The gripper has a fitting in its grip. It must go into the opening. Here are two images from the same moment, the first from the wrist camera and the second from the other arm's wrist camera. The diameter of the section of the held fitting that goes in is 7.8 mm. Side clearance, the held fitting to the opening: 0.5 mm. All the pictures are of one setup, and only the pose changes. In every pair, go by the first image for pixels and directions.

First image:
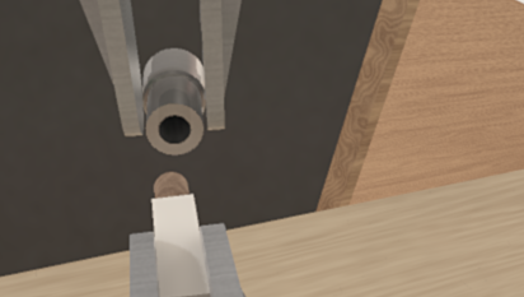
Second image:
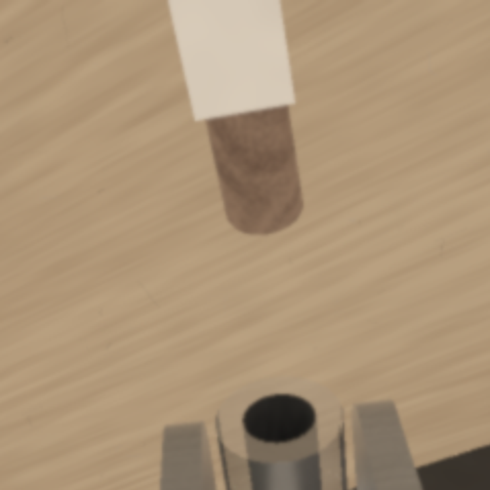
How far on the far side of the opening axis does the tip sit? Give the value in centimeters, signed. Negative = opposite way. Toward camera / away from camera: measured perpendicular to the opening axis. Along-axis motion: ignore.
-0.15

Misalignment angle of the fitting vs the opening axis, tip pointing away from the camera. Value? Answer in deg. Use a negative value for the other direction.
+4

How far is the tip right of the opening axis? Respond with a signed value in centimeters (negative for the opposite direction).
-0.10
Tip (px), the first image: (171, 186)

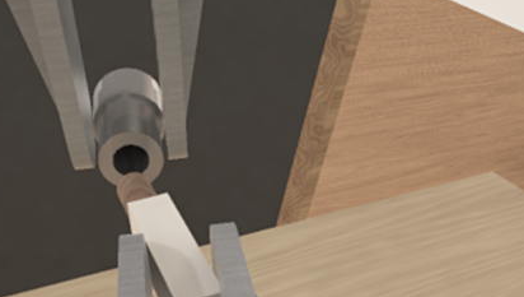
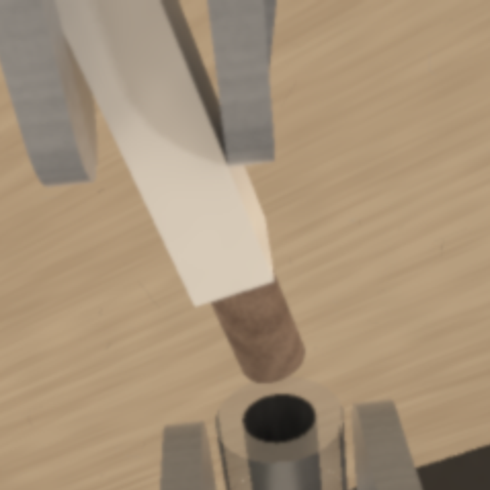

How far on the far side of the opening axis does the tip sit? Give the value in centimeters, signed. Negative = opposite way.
+0.34

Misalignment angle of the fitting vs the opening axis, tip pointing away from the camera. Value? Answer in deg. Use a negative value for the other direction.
+1

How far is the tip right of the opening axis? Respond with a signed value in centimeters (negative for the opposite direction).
+0.01
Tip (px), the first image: (132, 186)

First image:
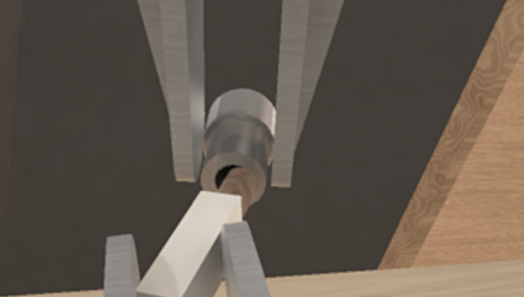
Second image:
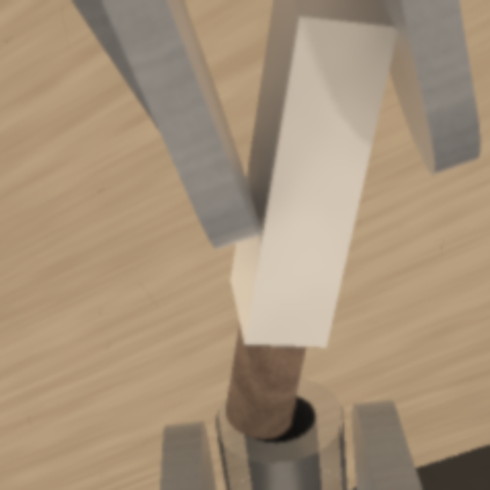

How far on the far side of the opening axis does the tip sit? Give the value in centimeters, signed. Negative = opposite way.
-0.10

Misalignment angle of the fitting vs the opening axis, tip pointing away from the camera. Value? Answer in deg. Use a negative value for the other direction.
-3

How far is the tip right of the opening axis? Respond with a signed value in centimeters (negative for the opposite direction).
+0.24
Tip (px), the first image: (243, 181)

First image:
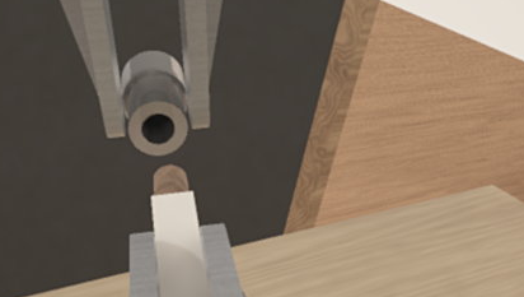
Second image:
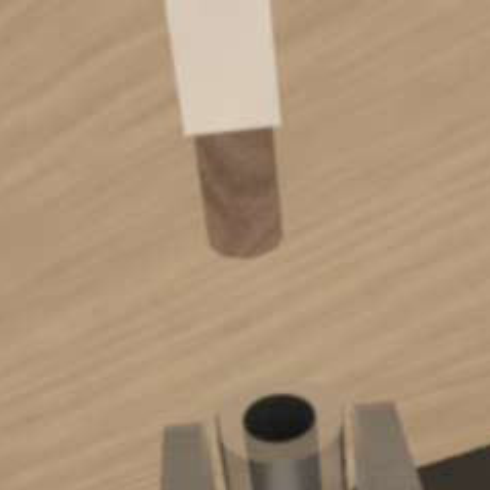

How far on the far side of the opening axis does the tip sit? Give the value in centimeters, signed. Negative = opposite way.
+0.07

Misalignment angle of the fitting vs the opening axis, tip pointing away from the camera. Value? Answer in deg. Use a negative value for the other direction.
-3

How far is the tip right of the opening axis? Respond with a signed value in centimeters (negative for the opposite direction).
+0.14
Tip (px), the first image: (169, 178)
